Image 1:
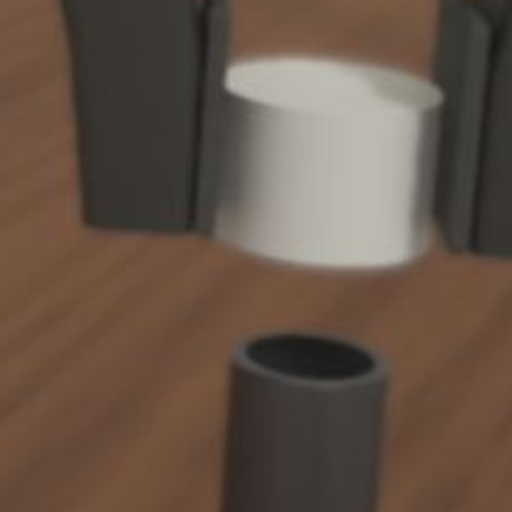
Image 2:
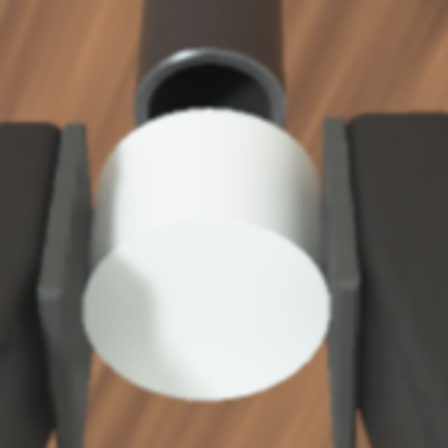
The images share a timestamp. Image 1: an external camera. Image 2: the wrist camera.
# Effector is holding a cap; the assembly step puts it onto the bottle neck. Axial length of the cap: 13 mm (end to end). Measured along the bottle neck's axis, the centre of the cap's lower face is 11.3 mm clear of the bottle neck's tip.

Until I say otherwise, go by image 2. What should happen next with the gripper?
It's lined up and straight, so guide it straight on.

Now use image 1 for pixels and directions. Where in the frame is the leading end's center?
x=318, y=233

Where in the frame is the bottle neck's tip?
x=309, y=356

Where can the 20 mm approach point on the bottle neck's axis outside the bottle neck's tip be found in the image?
x=327, y=137

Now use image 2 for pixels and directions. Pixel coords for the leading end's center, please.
x=209, y=198

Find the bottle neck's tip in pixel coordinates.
x=210, y=113

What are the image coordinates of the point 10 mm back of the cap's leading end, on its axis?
x=207, y=282

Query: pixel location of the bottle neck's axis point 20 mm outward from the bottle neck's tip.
x=206, y=270

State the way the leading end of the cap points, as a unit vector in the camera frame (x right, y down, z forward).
[-0.05, -0.52, 0.85]

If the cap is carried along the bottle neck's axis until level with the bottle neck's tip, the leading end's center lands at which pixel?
x=211, y=114

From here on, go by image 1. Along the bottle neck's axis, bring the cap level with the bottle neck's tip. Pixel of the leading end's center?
x=308, y=356
